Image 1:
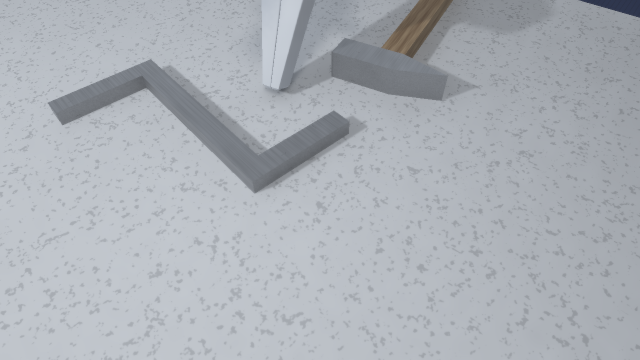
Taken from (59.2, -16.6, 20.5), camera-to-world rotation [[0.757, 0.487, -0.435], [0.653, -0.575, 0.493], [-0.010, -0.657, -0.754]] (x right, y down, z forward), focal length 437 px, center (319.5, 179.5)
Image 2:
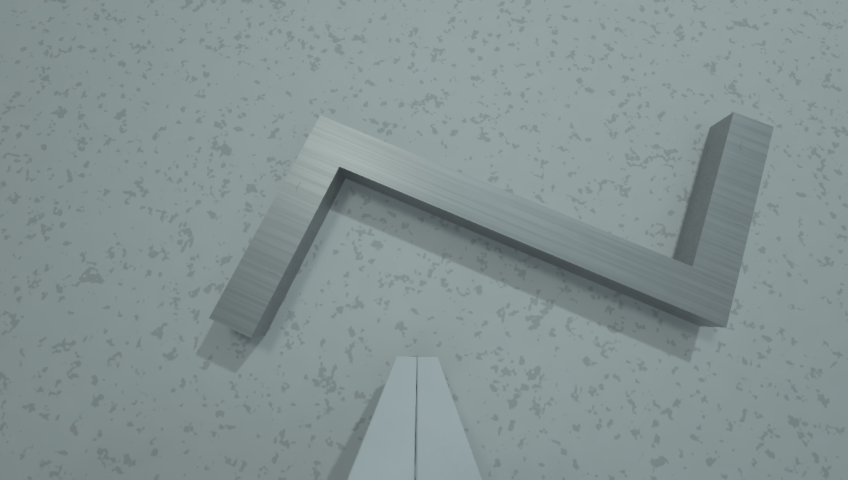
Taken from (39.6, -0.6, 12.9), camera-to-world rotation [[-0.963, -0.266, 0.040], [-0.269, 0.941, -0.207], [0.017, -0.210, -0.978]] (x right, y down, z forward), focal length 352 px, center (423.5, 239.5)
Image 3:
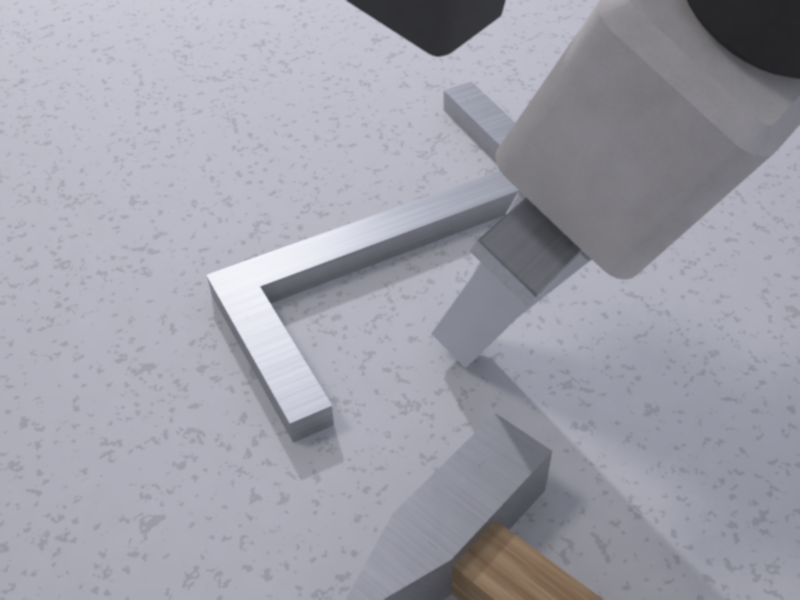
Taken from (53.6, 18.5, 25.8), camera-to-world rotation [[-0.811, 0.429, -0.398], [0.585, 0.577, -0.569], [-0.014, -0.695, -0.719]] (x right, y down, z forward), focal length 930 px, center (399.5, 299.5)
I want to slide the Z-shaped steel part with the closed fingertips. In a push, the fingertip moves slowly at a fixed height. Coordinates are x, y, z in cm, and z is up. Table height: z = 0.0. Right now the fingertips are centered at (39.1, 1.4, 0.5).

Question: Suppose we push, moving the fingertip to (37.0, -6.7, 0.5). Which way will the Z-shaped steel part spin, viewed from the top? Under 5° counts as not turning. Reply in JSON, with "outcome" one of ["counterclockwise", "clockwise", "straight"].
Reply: {"outcome": "straight"}

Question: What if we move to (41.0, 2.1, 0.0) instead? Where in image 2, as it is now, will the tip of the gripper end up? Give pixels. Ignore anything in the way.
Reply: (357, 383)

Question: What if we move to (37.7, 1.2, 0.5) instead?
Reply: (460, 386)
